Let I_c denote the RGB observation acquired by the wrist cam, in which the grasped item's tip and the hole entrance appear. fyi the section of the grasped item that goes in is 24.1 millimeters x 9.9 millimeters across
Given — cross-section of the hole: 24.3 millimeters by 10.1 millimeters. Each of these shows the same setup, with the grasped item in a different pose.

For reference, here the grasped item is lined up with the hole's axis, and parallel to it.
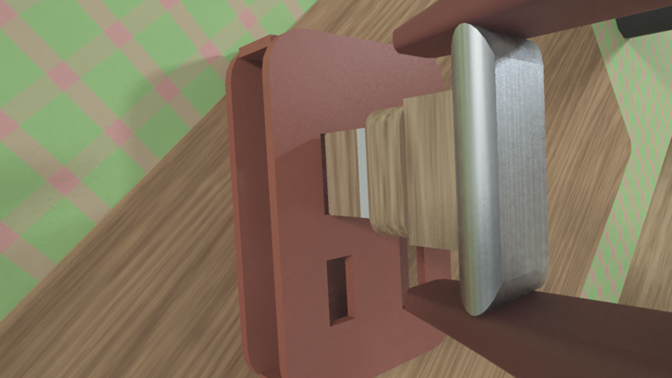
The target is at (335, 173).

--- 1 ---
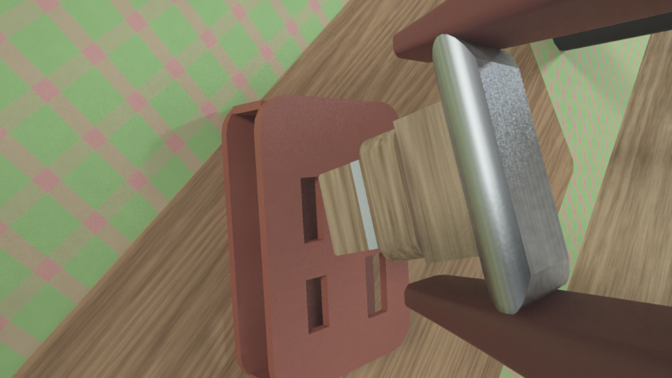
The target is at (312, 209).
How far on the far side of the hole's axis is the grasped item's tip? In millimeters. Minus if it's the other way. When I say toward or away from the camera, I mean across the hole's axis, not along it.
-18.2
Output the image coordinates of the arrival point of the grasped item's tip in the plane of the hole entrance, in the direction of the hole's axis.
(273, 210)
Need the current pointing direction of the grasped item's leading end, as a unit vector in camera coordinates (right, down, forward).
[-0.67, 0.22, 0.71]

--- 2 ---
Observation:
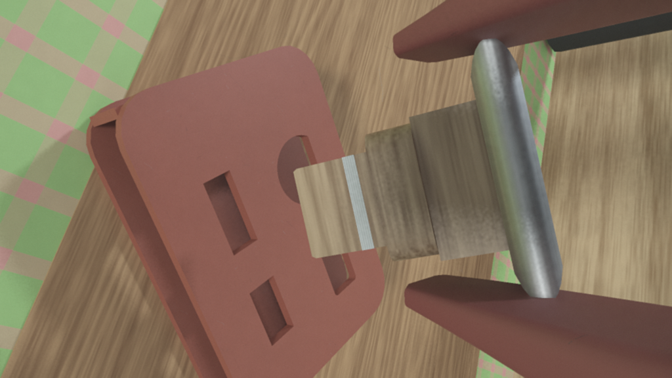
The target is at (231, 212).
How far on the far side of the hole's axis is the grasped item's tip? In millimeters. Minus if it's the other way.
+5.4
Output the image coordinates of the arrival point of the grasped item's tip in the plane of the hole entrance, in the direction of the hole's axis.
(246, 212)
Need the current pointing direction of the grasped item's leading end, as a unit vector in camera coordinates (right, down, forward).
[-0.93, 0.21, 0.32]

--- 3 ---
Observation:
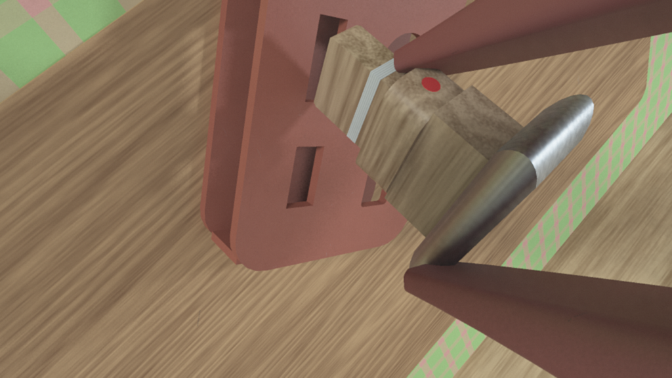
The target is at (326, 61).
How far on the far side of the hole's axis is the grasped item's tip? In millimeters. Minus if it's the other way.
-4.3
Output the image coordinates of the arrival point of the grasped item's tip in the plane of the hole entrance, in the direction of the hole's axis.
(314, 59)
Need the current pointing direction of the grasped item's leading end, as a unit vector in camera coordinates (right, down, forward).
[-0.69, -0.68, 0.26]
